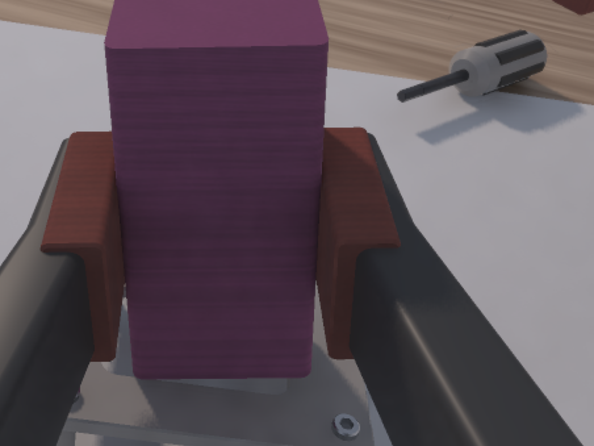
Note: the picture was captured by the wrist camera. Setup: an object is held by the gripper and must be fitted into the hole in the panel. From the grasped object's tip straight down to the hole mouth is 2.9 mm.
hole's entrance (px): (198, 337)
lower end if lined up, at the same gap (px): (199, 327)
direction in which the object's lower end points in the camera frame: [0.03, 0.87, 0.49]
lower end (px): (221, 337)

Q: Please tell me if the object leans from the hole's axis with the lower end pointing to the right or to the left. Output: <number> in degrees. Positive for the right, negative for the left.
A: 9
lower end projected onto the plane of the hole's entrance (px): (219, 347)

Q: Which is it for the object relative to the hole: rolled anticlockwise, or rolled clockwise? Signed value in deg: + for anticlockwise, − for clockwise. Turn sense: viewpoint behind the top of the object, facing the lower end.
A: 2

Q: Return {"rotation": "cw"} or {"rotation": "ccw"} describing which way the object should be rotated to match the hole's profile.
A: {"rotation": "cw"}
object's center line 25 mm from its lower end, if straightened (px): (240, 241)
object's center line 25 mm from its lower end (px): (219, 240)

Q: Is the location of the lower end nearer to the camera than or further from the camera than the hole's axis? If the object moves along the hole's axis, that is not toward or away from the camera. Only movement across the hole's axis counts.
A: nearer

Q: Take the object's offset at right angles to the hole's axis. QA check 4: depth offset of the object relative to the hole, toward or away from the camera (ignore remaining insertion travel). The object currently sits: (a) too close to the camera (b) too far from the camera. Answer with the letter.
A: a

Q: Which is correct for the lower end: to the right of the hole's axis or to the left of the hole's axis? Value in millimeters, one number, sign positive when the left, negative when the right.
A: -4.6

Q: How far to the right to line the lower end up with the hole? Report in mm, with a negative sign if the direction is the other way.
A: -4.6
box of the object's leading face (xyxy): [131, 299, 312, 379]
